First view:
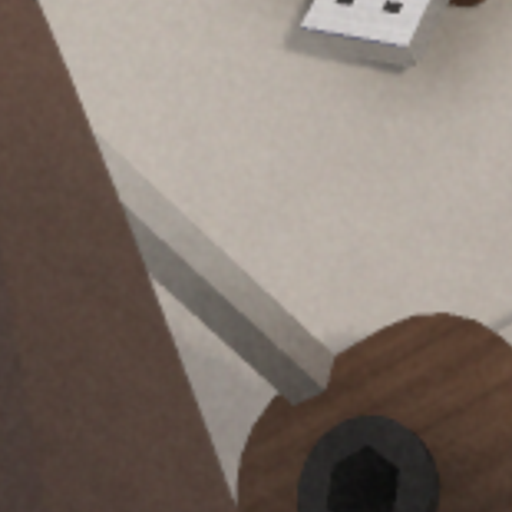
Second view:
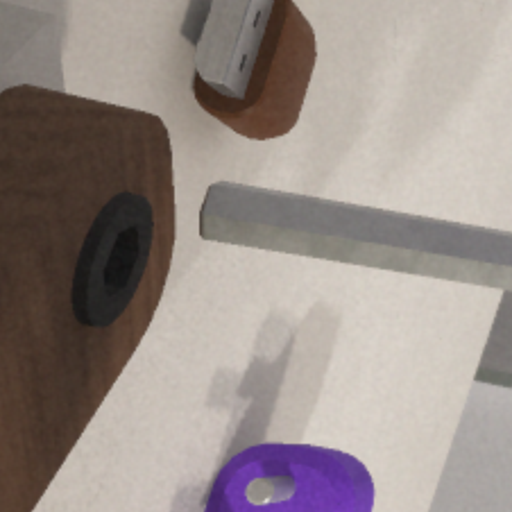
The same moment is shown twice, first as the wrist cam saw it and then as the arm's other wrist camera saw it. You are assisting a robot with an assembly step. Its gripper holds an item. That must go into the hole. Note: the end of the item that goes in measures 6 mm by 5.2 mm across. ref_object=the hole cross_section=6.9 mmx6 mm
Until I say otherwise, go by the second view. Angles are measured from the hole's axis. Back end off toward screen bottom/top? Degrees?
Toward screen top, 3°
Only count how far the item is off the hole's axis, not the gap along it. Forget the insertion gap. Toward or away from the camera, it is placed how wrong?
Too far away from the camera
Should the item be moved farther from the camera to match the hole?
No
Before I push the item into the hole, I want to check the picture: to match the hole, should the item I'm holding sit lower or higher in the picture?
lower
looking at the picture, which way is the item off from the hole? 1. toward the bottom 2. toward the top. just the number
2
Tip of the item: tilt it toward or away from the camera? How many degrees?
Away, 3°
